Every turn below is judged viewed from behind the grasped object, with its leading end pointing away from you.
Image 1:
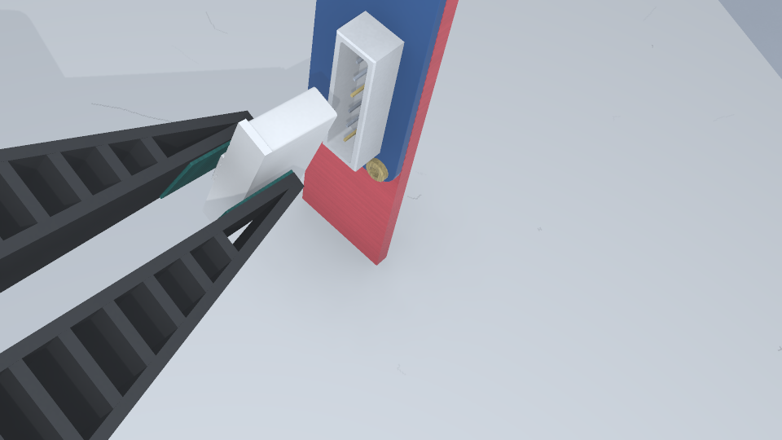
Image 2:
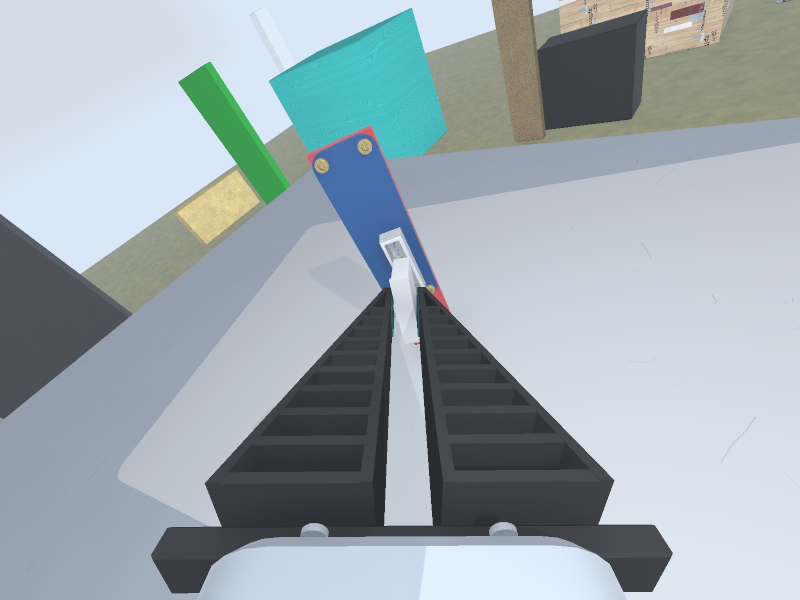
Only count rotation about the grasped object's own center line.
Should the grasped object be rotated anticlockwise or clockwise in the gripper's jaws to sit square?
Clockwise
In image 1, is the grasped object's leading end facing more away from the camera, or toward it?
Away
